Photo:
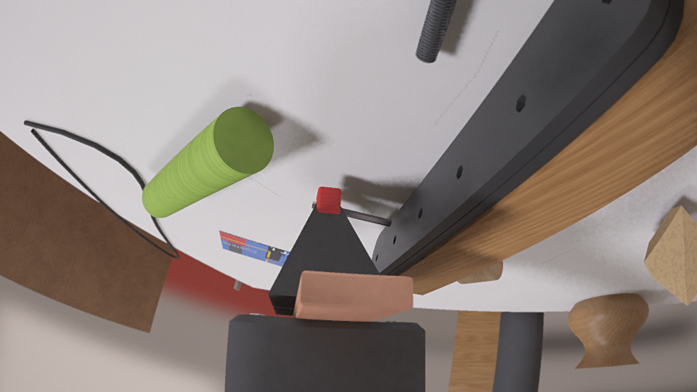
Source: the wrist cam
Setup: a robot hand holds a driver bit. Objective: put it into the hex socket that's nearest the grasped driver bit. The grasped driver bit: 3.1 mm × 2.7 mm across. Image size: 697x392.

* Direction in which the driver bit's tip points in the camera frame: [0.97, 0.24, 0.08]

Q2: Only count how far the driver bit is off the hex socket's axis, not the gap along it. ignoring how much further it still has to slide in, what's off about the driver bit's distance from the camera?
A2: it's too far

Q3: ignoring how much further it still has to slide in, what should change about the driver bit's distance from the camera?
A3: make it closer
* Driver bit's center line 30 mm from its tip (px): [318, 206]
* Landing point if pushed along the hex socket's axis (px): [395, 224]
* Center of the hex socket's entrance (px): [394, 239]

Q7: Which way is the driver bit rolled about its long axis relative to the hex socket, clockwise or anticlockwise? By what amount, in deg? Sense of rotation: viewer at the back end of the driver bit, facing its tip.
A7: Can't tell exactly from this view: somewhere between 29° clockwise and 33° anticlockwise. A closer look or another angle would help.

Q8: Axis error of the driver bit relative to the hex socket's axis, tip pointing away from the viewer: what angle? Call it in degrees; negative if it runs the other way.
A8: 0
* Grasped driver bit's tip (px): [390, 223]
